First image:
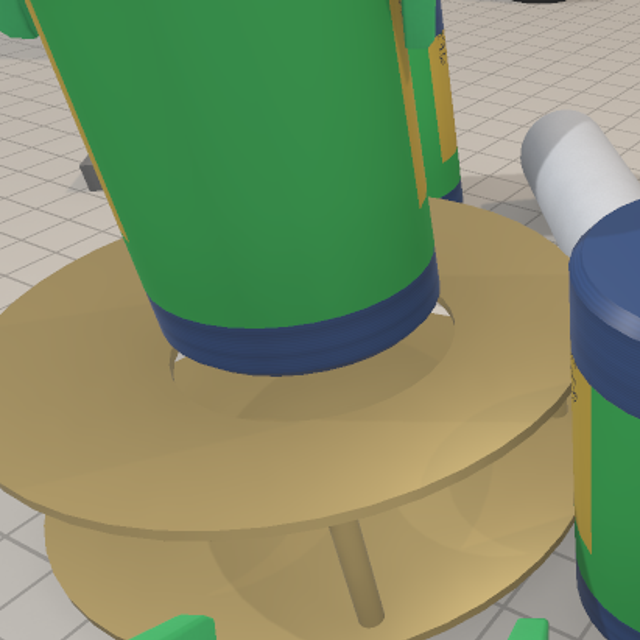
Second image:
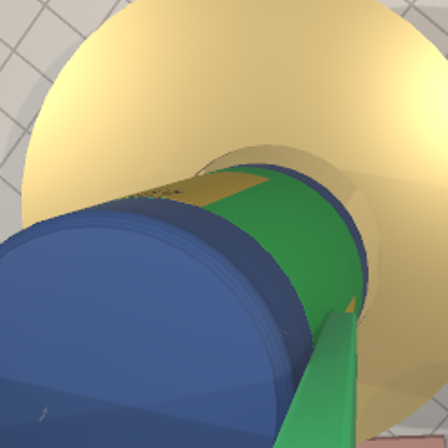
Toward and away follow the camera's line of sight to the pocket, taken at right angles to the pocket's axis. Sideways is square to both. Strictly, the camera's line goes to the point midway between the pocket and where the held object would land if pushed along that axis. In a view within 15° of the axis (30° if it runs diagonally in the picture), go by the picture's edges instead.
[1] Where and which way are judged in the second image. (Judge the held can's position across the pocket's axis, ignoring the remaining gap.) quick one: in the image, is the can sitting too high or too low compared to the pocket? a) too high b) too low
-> b

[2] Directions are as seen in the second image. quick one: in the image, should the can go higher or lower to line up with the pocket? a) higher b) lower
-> a

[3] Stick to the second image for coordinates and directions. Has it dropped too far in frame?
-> Yes
